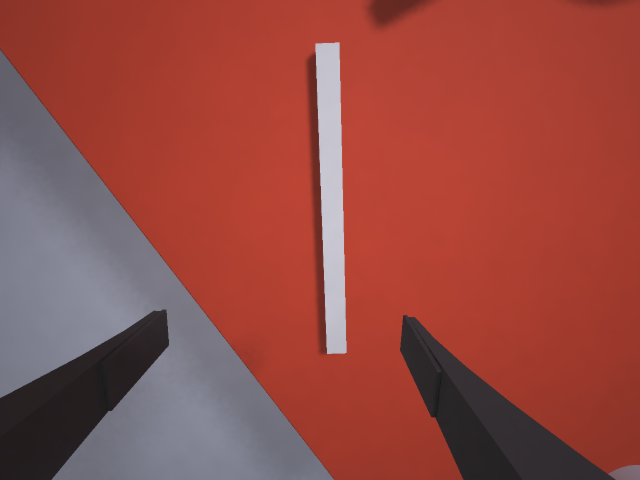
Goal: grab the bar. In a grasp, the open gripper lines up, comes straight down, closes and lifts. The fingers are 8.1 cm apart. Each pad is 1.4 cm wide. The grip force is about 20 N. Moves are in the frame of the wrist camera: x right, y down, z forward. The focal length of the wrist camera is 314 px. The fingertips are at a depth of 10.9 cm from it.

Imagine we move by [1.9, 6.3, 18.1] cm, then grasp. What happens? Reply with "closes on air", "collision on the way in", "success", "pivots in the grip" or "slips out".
success
